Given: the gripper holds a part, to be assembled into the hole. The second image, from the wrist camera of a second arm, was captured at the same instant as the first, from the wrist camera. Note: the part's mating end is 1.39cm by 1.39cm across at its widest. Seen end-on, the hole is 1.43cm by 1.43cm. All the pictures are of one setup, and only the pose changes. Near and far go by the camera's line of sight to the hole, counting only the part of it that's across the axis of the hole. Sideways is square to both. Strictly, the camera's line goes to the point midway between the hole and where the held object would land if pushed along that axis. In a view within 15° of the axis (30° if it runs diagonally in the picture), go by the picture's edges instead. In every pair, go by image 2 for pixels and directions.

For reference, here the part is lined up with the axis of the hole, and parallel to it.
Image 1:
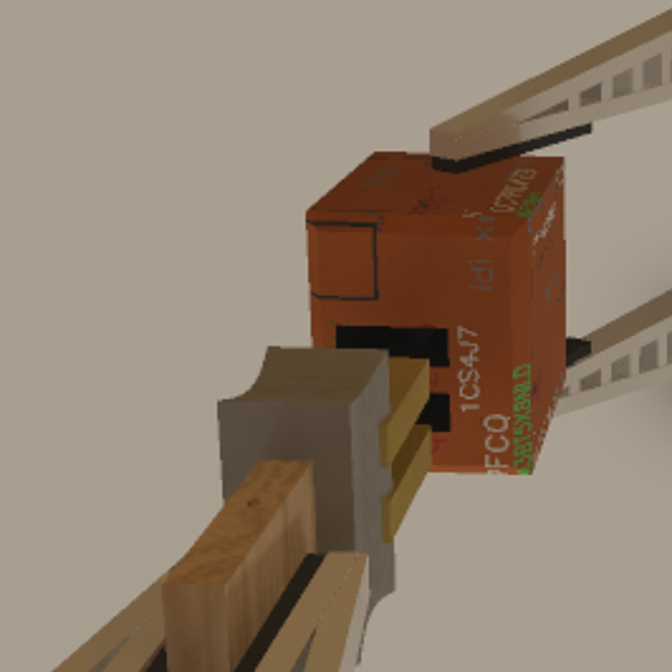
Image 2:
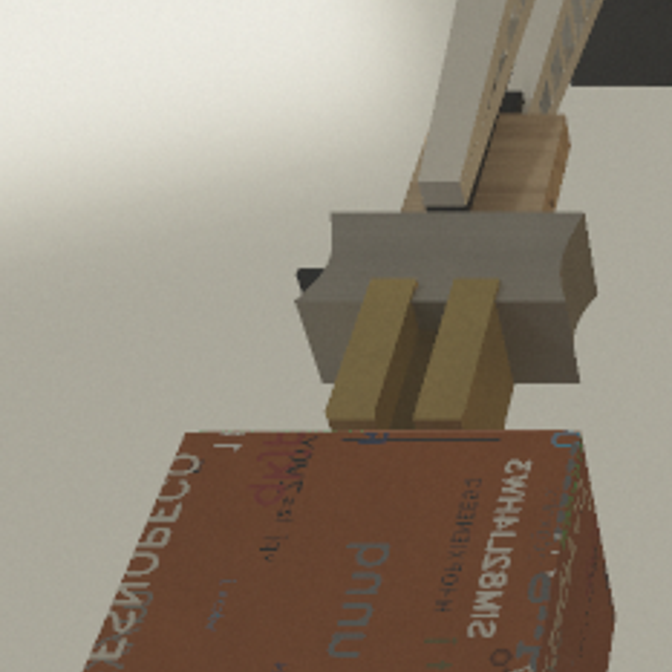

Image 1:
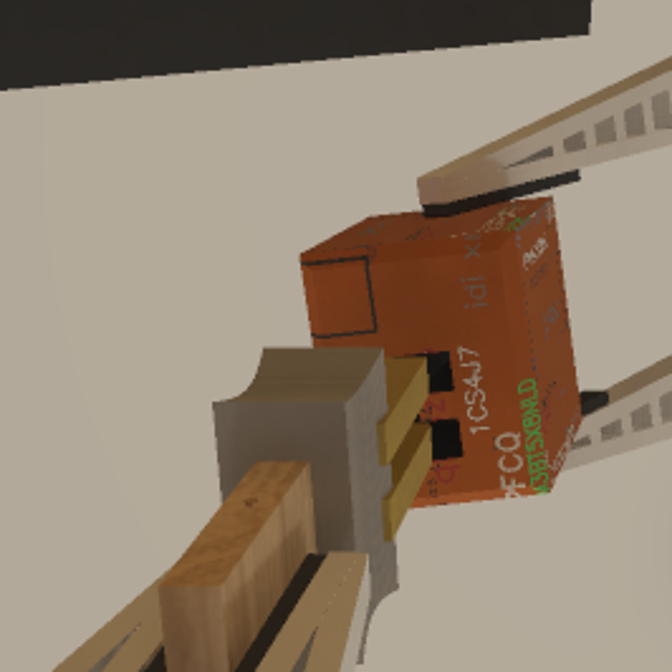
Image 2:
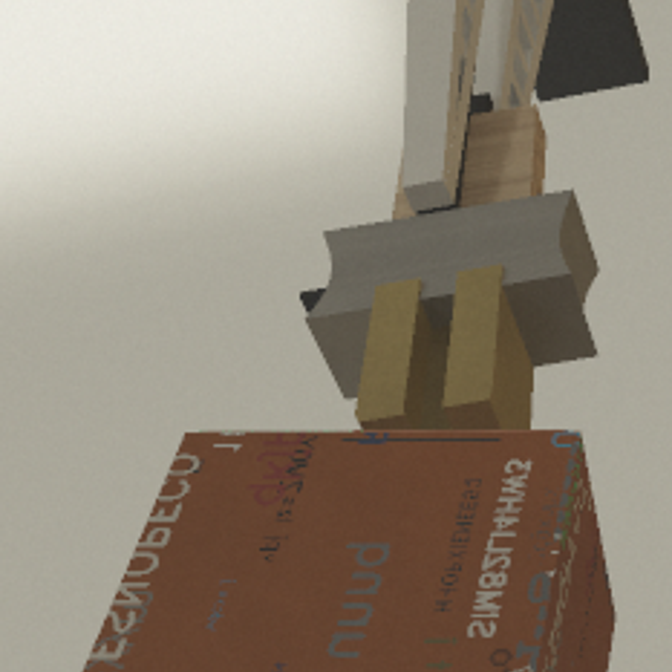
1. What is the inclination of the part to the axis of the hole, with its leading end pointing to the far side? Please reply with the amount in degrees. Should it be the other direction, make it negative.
-3
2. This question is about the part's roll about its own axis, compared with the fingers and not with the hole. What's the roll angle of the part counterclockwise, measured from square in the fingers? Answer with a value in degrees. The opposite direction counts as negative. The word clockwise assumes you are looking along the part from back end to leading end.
2
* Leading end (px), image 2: [443, 453]
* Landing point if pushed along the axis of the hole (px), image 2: [421, 535]

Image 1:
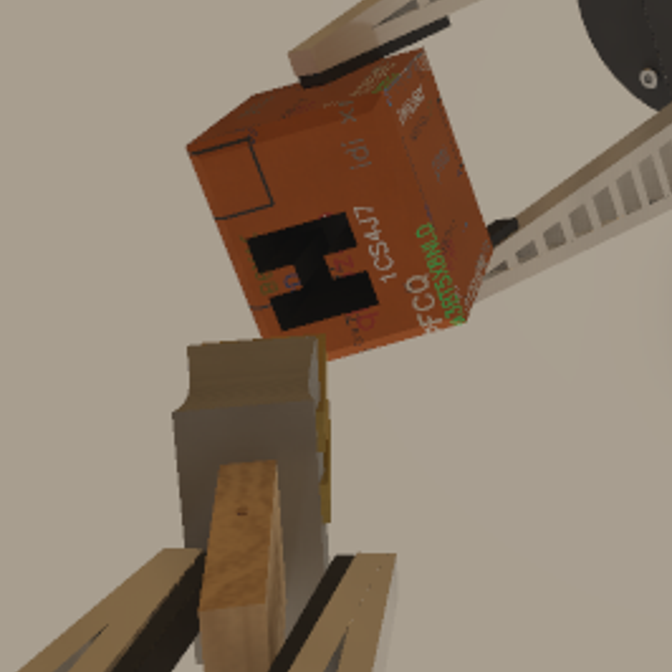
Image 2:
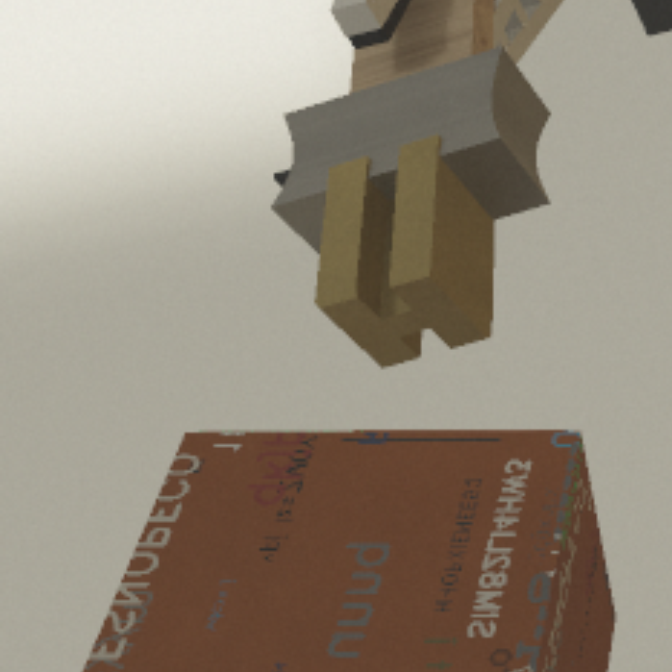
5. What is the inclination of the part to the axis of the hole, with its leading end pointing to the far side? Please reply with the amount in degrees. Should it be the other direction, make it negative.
7
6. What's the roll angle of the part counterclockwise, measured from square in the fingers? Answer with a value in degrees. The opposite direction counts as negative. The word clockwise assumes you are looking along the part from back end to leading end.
-1
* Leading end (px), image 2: [405, 323]
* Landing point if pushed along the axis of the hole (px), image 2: [338, 534]
